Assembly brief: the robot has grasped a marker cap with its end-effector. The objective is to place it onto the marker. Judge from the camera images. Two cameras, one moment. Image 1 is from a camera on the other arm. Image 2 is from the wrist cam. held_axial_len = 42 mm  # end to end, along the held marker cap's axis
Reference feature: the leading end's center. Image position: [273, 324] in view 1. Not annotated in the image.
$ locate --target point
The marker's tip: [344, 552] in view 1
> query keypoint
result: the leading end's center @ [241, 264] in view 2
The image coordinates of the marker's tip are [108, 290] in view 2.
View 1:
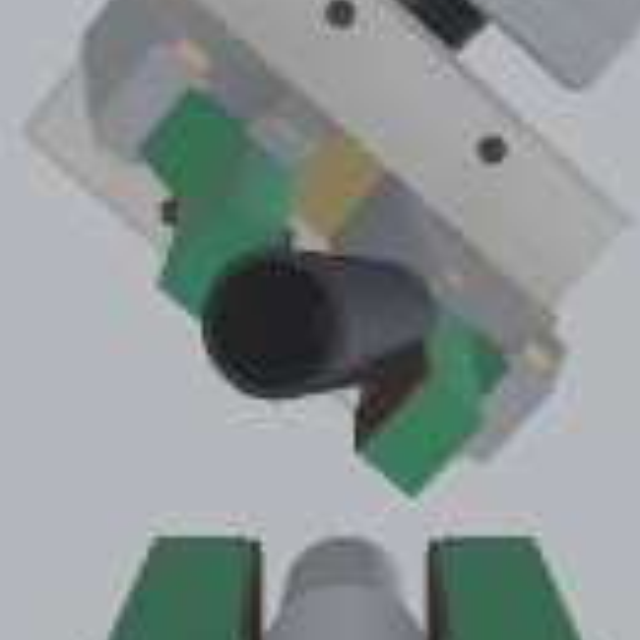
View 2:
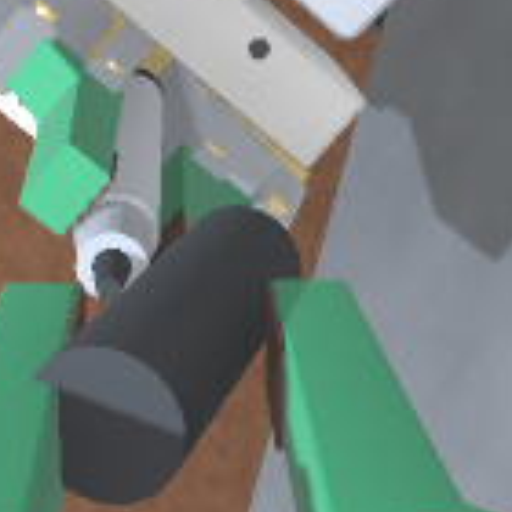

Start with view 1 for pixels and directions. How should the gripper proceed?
Tilt the marker cap's rear end 15° left and 11° to the near side, pivoting on its leading end. Shift the marker cap 7.6 mm right and 15.8 mm to the far side. Then push it straight on.
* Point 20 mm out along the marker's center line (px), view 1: [344, 480]
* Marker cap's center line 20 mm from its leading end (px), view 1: [328, 322]
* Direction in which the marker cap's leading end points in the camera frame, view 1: [-0.24, 0.11, -0.97]
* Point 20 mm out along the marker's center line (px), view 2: [99, 354]
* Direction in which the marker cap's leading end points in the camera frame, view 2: [0.30, -0.27, 0.91]
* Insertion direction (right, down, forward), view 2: [-0.01, -0.29, 0.96]
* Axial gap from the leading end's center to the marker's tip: 14.5 mm
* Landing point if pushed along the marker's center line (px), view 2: [234, 225]
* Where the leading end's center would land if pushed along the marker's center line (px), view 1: [265, 362]
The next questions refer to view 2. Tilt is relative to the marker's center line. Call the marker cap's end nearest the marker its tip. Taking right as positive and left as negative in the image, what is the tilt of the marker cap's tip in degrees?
18°
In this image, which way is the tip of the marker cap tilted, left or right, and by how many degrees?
Right, 18 degrees
